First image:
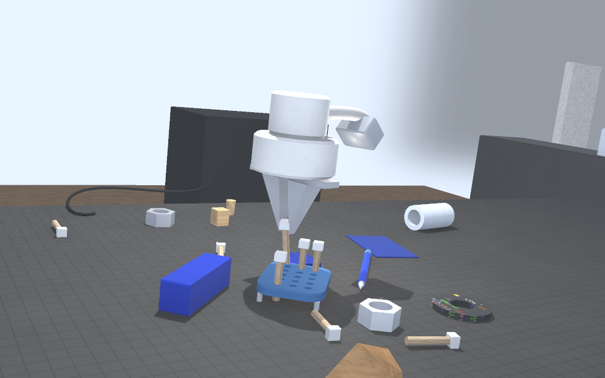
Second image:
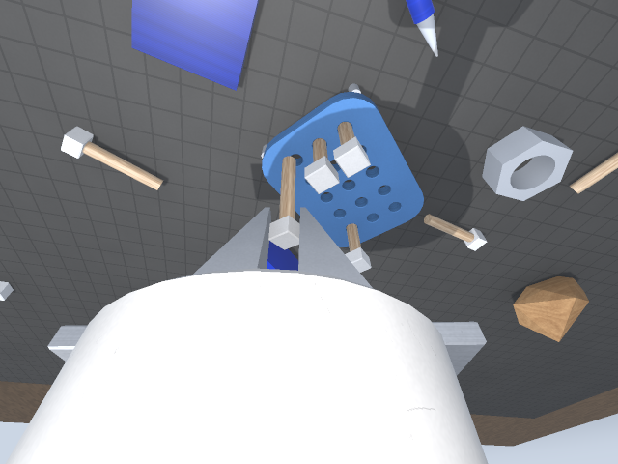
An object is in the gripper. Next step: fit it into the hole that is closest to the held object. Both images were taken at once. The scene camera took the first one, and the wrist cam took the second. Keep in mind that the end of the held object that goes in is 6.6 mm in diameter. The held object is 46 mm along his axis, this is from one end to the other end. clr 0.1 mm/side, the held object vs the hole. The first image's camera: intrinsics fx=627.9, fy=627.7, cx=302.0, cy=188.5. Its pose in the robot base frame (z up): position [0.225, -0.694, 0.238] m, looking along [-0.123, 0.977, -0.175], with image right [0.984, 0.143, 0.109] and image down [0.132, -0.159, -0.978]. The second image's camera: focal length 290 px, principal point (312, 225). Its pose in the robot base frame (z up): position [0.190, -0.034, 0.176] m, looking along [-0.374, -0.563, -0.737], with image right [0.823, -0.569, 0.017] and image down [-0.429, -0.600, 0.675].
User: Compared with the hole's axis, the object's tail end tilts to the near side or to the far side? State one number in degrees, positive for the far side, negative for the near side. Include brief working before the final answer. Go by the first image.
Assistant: If it were straight, the object would be seen about 73° from end-on
It's seen about 64° from end-on
Its tail end leans 73 - 64 = 9° to the near side, so its tip points to the far side
Answer: -9
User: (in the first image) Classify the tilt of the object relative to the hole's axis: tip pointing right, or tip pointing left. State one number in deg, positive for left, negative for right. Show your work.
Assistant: Tip at (286, 262)
30 mm back along its center line: (285, 235)
If it were straight, that would be at (289, 234)
The difference has a component of 4.1 px left
At about 1.0 px/mm, that's 4.1 / 1.0 = 4.1 mm
Its tail end leans asin(4.1 / 30) = 8° that way, so its tip points right
Answer: -8
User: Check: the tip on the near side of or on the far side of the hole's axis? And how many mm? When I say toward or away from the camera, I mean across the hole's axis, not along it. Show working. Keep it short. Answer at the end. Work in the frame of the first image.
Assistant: The first image: tip at (286, 262), hole at (287, 266)
The second image: tip at (289, 161), hole at (295, 160)
Let g be the gap along the axis, d the offset away from the first image's camera, and s the offset to the right in the first image
s ≈ -1.5 mm
In the first image it looks 3.4 mm out along the axis: 0.96 g + 0.3 d = 3.4
In the second image it looks 0.5 mm out along the axis: 0.5 g - 0.59 d - 0.63 s = 0.5
Solving: g = 2.6 mm, d = 3.0 mm
Answer: far side, 3.0 mm
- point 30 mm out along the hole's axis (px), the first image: (291, 237)
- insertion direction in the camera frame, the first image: [-0.11, 0.98, 0.18]
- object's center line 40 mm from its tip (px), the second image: (286, 229)
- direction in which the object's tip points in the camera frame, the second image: [-0.02, -0.81, 0.58]
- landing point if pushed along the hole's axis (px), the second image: (289, 158)
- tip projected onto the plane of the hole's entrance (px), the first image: (286, 265)
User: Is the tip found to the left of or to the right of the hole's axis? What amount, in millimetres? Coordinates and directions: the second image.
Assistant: left, 3.3 mm
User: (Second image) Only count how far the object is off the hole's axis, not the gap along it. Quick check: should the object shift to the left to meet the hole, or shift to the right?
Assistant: It should shift to the right.
